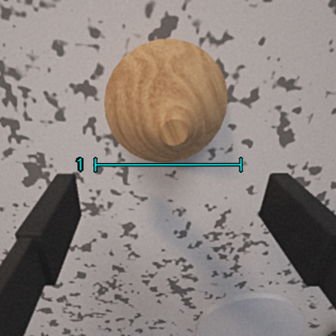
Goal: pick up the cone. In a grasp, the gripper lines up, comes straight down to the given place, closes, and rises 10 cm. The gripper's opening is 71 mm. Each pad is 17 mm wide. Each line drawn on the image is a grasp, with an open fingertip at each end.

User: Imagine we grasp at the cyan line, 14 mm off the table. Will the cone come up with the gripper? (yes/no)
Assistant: no
